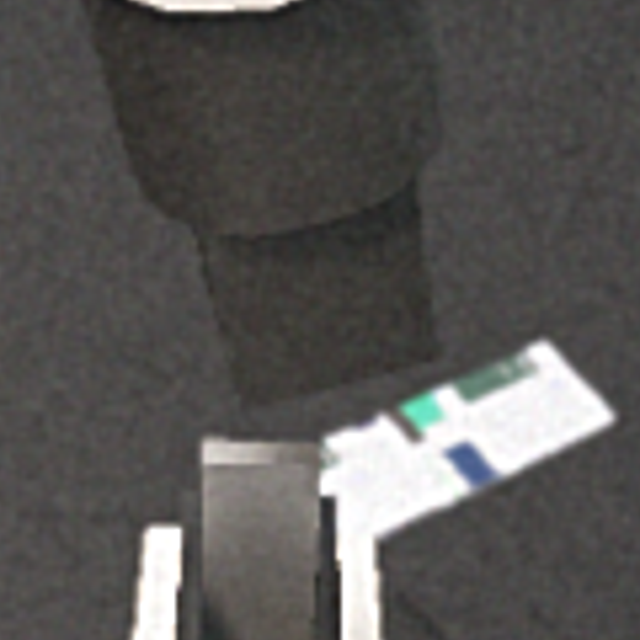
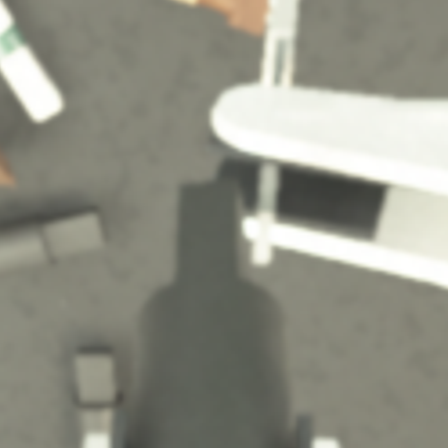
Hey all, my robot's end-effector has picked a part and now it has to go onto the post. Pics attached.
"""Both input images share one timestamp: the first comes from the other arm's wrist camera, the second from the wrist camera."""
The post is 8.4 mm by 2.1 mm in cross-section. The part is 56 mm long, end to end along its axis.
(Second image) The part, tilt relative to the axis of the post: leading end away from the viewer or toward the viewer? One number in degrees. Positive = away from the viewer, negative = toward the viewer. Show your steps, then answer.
If it were straight, the part would be seen about 31° from end-on
It's seen about 41° from end-on
Its back end leans 41 - 31 = 10° away from the viewer, so its leading end points toward the viewer
=> -10
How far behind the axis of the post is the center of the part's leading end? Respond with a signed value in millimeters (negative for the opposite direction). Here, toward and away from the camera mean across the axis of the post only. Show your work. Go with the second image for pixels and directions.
The second image: leading end at (215, 219), post at (263, 237)
The first image: leading end at (328, 346), post at (262, 453)
Let g be the gap along the axis, d the offset away from the second image's camera, and s the offset to the right in the second image
s ≈ -7.0 mm
In the second image it looks -2.0 mm out along the axis: 0.53 g + 0.85 d + 0.03 s = -2.0
In the first image it looks 7.7 mm out along the axis: 0.66 g + 0.01 d - 0.75 s = 7.7
Solving: g = 3.8 mm, d = -4.5 mm
=> -4.5
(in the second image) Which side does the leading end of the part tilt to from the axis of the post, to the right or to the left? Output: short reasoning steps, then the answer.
Leading end at (215, 219)
30 mm back along its center line: (212, 376)
If it were straight, that would be at (198, 345)
The difference has a component of 17.2 px to the right
At about 7.98 px/mm, that's 17.2 / 7.98 = 2.2 mm
Its back end leans asin(2.2 / 30) = 4° that way, so its leading end points to the left
=> Left
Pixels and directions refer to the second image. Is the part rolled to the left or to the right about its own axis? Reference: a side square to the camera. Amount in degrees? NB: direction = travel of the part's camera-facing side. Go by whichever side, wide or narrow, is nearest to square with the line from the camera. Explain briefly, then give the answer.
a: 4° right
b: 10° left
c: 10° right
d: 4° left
Across its leading end, its midline runs from (187, 223) to (244, 216)
Square to the camera, that would run from (186, 219) to (245, 220)
So it's rolled about 10° to the left
=> b
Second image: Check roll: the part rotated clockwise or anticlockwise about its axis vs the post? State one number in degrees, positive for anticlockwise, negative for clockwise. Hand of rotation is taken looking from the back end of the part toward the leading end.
13
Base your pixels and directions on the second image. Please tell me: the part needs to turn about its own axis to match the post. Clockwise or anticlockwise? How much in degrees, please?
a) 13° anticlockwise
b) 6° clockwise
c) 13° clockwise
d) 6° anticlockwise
c
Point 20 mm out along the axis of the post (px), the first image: (267, 243)
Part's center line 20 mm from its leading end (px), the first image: (288, 144)
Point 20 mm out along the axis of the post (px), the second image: (256, 317)
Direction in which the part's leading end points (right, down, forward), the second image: [0.01, -0.75, 0.66]
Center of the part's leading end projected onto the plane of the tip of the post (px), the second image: (217, 205)
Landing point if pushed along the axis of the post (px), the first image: (326, 382)
